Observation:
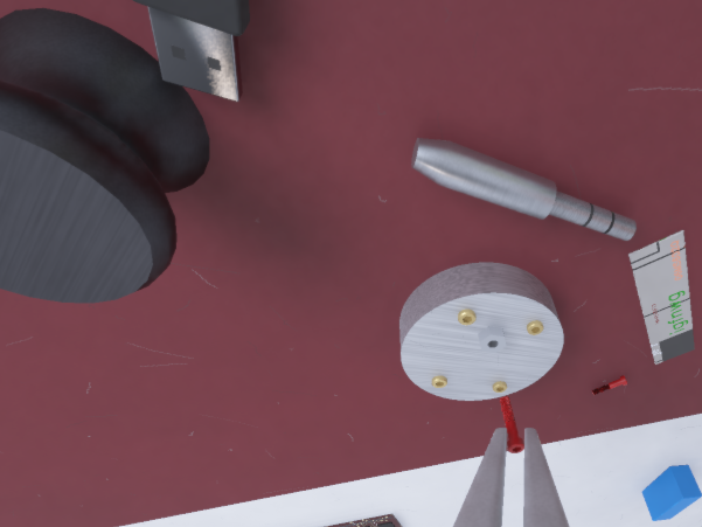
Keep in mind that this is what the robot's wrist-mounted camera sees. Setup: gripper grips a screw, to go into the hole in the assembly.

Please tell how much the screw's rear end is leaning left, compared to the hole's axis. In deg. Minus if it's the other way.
-2

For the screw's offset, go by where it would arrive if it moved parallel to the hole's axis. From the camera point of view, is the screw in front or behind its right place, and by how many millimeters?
In front, 4 mm

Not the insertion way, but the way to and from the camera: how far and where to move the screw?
4 mm farther from the camera

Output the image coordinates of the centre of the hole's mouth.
(493, 344)

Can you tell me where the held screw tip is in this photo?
(504, 399)

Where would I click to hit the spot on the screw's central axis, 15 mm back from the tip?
(515, 444)

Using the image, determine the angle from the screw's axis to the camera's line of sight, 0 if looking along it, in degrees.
54°

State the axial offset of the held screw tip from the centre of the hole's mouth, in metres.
0.024 m

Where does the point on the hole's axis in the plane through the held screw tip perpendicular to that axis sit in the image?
(505, 406)

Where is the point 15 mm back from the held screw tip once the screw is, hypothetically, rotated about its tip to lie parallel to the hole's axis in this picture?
(514, 445)
